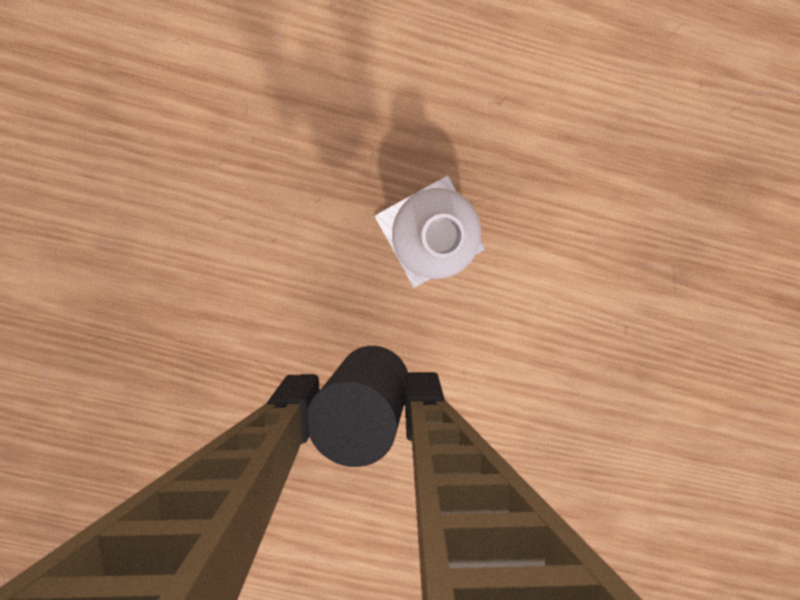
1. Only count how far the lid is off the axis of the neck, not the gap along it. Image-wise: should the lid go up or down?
Up
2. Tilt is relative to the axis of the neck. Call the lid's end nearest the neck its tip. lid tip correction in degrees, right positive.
-8
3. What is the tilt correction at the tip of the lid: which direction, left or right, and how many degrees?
Left, 8°
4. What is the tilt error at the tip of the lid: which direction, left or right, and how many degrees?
Right, 8°
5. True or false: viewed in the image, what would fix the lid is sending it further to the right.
True
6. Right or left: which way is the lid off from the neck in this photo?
It's off to the left.
